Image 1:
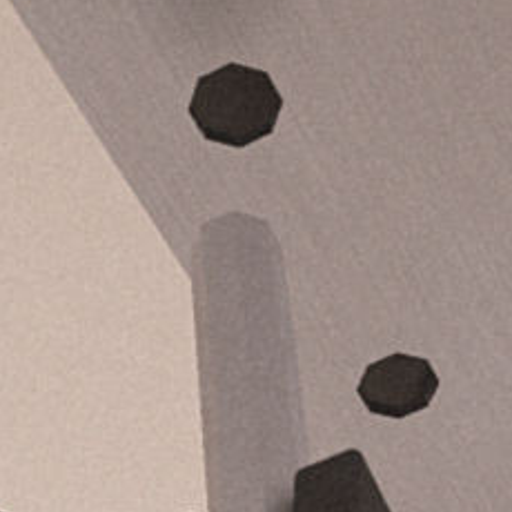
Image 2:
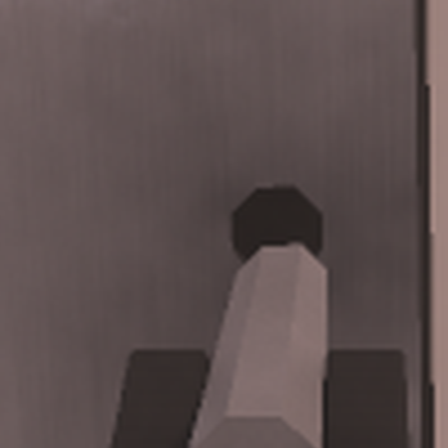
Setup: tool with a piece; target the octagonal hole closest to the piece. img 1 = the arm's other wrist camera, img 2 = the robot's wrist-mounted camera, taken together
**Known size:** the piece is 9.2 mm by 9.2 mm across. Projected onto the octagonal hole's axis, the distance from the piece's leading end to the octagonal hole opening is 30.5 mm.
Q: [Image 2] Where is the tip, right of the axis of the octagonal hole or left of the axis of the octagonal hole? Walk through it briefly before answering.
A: Tip at [282, 289], octagonal hole at [277, 232]
Gap along the axis ≈ 30.5 mm
Pushed straight in, it lands at [291, 236]
Its miss has a component of 14.1 px right
Scale that way ≈ 8.59 px/mm
Offset = 14.1 / 8.59 = 1.6 mm
=> right
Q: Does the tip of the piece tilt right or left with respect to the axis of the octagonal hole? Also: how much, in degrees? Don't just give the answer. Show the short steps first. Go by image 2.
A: Tip at [282, 289]
50 mm back along its center line: [265, 409]
If it were straight, that would be at [262, 418]
The difference has a component of 2.4 px right
At about 12.65 px/mm, that's 2.4 / 12.65 = 0.2 mm
Its tail end leans asin(0.2 / 50) = 0° that way
=> 0 degrees
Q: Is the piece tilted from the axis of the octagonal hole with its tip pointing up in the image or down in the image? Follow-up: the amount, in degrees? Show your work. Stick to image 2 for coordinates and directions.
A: Tip at [282, 289]
50 mm back along its center line: [265, 409]
If it were straight, that would be at [262, 418]
The difference has a component of 8.9 px up in the image
At about 12.21 px/mm, that's 8.9 / 12.21 = 0.7 mm
Its tail end leans asin(0.7 / 50) = 1° that way, so its tip points down in the image
=> 1 degree down
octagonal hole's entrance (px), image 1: [235, 106]
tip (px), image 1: [235, 250]
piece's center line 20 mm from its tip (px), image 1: [247, 364]
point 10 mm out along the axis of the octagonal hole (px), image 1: [240, 149]
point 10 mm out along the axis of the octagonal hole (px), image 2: [274, 248]
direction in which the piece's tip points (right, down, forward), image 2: [-0.01, -0.26, 0.96]
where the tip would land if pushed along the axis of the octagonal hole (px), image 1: [221, 108]
